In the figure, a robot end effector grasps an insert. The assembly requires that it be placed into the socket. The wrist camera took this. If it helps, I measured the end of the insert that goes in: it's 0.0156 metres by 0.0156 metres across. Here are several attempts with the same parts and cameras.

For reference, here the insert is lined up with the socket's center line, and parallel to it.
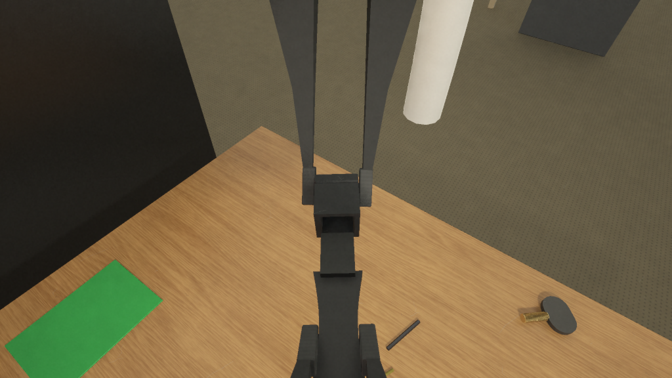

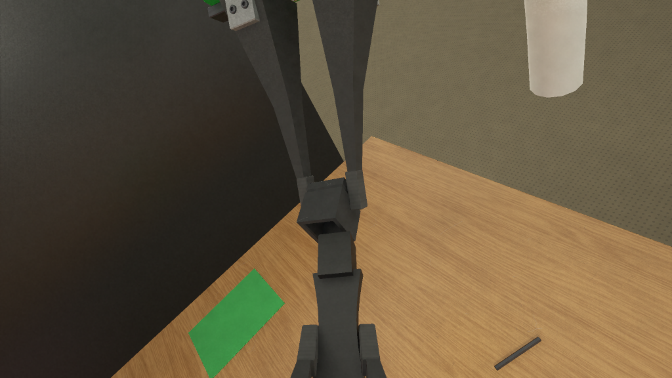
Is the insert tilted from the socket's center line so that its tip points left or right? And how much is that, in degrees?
Left, 11 deg
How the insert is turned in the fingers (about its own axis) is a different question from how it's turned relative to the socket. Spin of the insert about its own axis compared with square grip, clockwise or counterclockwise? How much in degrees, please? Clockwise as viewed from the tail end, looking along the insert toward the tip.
Counterclockwise, 11 deg
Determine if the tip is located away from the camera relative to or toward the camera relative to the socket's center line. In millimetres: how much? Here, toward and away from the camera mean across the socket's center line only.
Toward, 3.4 mm
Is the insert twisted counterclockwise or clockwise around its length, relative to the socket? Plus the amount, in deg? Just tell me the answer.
Clockwise, 16 deg
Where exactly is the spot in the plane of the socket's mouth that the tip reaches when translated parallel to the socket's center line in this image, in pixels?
(339, 231)
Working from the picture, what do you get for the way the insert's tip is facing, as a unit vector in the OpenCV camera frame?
[-0.01, -0.79, 0.61]

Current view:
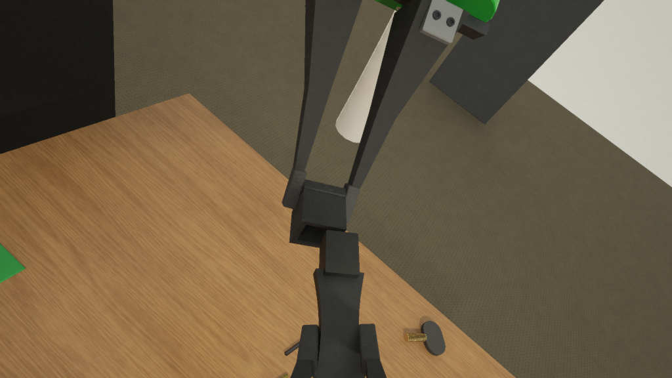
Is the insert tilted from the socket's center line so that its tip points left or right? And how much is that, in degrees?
0 deg
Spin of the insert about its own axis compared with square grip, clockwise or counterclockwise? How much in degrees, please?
Clockwise, 15 deg
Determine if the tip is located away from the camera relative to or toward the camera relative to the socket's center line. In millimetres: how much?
Toward, 2.9 mm
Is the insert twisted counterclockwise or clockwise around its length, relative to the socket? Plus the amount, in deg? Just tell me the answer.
Counterclockwise, 8 deg
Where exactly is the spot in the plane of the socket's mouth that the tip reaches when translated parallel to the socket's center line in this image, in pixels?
(338, 233)
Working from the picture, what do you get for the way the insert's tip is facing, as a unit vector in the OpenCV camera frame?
[0.00, -0.82, 0.57]
